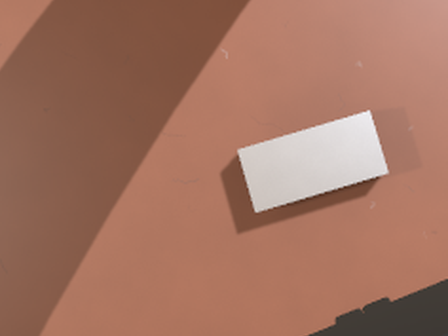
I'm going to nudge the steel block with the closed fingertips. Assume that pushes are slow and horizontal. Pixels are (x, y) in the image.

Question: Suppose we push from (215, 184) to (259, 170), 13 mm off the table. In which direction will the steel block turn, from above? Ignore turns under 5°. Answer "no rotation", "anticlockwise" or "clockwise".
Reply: no rotation
